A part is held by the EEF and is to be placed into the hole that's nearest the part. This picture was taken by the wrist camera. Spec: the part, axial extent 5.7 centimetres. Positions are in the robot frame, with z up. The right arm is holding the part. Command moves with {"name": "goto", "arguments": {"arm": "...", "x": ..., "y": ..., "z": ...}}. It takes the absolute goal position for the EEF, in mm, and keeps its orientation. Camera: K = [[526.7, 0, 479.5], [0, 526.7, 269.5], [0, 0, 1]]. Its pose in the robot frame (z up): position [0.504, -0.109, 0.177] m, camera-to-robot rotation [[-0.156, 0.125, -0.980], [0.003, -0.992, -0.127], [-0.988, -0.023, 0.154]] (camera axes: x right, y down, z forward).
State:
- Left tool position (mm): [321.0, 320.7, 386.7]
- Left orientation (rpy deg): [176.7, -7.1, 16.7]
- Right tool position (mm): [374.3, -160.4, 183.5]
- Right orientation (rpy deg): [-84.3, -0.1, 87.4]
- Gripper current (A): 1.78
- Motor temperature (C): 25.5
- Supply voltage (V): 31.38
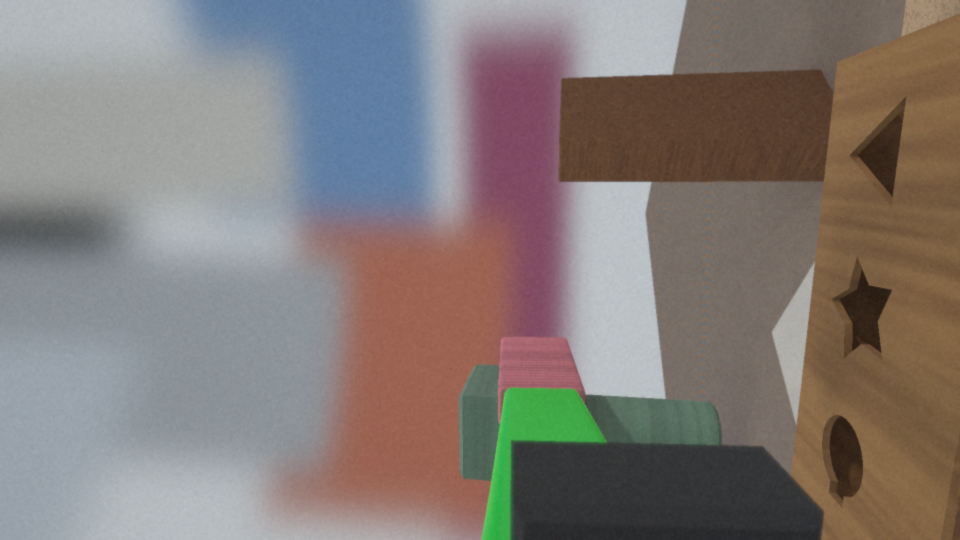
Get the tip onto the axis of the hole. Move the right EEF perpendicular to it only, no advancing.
{"name": "goto", "arguments": {"arm": "right", "x": 379.8, "y": -160.7, "z": 183.5}}
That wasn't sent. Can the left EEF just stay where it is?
{"name": "goto", "arguments": {"arm": "left", "x": 321.0, "y": 320.7, "z": 386.7}}
